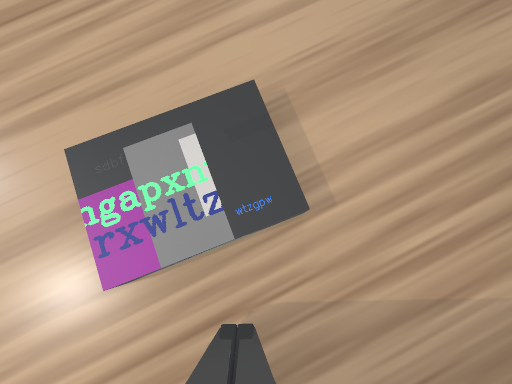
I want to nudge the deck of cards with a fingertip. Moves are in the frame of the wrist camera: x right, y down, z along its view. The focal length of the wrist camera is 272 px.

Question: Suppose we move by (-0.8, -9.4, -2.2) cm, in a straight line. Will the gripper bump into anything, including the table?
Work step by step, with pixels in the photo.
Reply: Path of the gripper's tip: (238, 334) to (208, 74)
Height above the table: 0.9 cm to 4.7 cm
Nothing is in the way.
Answer: No.
